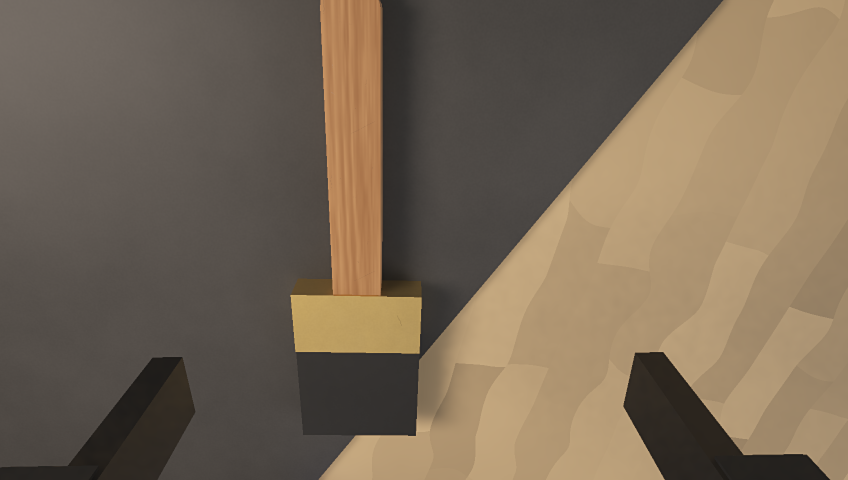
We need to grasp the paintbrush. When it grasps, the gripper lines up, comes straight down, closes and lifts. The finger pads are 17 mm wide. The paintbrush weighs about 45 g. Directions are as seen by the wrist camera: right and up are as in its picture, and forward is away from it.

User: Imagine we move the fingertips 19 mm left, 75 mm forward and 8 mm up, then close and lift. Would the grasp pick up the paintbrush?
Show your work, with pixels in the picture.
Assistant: Open fingertips: [233, 307] and [502, 305]
Their height above the table: 6 mm
Way in: clear.
The fingers overlap it by 7 mm from their tips.
Width at the pads: 49 mm
Once gripped, the pads press on it head-on.
Weight: about 45 g
Center of mass: [358, 291], 6 mm horizontally from the middle of where it's gripped
The pads can hold that.
Answer: Yes.
